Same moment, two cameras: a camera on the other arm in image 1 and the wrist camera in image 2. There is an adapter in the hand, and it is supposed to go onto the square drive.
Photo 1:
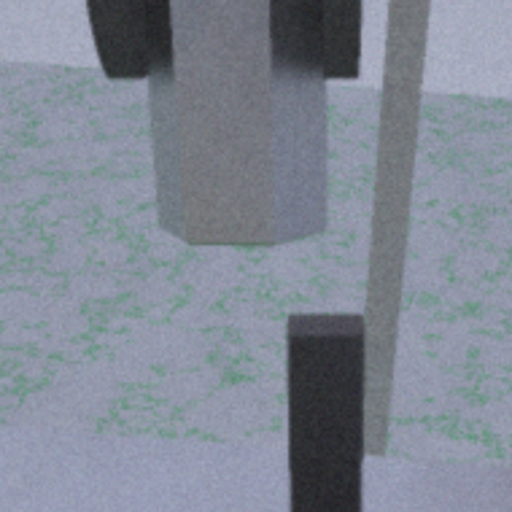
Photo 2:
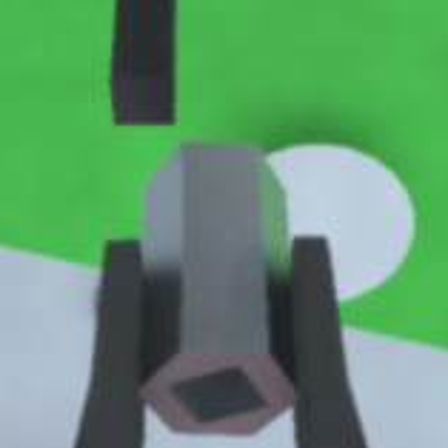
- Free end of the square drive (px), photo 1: (326, 324)
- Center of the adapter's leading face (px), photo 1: (242, 231)
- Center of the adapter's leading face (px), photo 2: (214, 185)
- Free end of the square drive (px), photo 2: (143, 101)
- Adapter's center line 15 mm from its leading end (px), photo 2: (217, 302)
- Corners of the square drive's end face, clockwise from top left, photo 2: (108, 77), (173, 76), (176, 125), (113, 126)
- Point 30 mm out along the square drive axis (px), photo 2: (132, 343)
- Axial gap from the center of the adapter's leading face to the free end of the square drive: 0.62 cm
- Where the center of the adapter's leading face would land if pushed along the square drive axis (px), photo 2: (214, 143)
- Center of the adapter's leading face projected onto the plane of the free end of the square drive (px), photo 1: (245, 306)

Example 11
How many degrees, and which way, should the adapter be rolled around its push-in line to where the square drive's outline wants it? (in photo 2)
25° clockwise.

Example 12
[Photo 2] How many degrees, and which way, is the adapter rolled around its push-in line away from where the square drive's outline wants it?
25° counterclockwise.

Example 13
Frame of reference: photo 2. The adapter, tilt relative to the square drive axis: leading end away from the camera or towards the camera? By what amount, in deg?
0°

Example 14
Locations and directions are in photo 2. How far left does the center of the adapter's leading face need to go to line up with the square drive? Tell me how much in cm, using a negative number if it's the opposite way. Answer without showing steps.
0.72

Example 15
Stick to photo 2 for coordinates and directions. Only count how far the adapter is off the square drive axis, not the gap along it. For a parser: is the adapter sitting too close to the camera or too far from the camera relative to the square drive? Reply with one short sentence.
It is too far from the camera.

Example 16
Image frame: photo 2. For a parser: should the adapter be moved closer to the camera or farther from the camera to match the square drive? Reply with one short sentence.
It should be moved closer to the camera.

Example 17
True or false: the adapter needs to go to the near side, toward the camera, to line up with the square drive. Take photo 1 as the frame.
True

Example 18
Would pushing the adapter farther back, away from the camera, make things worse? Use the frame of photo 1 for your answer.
Yes
